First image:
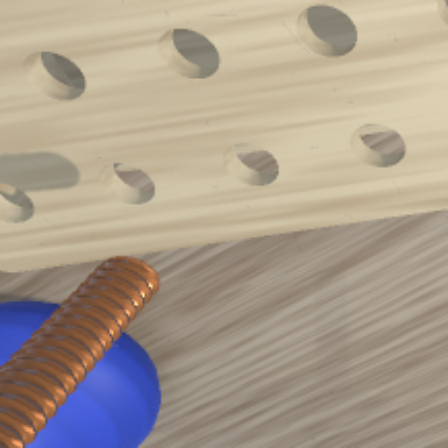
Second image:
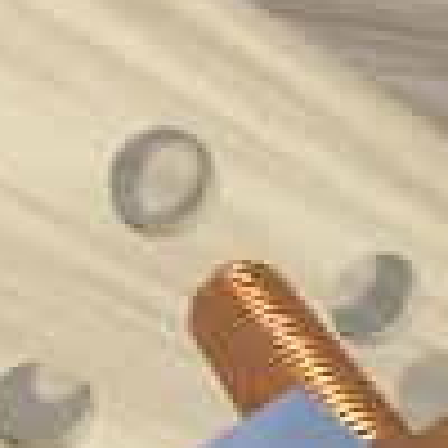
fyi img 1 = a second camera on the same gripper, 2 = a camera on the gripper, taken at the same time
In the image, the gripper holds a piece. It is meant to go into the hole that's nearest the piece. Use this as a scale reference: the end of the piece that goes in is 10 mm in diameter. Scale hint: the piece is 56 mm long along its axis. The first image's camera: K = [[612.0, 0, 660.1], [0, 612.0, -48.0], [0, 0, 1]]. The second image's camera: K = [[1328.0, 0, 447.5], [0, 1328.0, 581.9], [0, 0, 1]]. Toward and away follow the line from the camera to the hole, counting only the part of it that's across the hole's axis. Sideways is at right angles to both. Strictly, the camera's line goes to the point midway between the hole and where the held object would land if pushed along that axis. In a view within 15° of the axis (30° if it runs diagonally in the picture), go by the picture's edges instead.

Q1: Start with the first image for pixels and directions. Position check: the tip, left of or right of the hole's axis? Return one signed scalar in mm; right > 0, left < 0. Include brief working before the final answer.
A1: Tip at (131, 275), hole at (251, 165)
Gap along the axis ≈ 28.4 mm
Pushed straight in, it lands at (236, 157)
Its miss has a component of 16.2 px left
Scale that way ≈ 5.0 px/mm
Offset = 16.2 / 5.0 = 3.2 mm
So: -3.2

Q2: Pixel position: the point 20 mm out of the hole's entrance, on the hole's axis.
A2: (185, 243)

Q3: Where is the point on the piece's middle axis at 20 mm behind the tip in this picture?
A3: (17, 402)

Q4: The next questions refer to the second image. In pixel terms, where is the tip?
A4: (241, 313)

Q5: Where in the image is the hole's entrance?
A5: (164, 184)

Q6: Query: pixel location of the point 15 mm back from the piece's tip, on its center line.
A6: (291, 380)

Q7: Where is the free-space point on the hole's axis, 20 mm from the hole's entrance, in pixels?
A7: (211, 247)

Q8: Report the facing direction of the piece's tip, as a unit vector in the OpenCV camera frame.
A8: [-0.38, -0.52, 0.77]

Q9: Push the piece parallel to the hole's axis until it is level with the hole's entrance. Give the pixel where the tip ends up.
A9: (170, 214)
